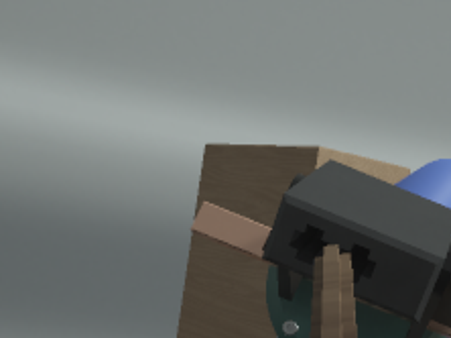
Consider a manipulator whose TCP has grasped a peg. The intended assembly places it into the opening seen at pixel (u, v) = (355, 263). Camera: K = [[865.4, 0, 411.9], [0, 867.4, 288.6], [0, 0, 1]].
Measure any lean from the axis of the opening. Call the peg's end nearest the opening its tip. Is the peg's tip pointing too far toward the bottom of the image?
No
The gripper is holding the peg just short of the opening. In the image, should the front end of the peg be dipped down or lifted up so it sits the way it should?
down
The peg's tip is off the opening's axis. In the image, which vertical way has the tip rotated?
Up
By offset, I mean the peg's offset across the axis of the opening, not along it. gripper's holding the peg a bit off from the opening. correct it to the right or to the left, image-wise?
to the right
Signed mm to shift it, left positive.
-3.4 mm
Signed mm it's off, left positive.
3.4 mm
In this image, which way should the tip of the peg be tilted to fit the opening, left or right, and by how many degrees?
Right, 11.6 degrees
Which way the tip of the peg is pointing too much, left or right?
It points too much to the left.
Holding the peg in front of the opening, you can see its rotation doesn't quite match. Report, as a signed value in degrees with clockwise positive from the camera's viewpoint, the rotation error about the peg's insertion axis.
-27.2 degrees
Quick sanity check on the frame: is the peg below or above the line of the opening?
Above
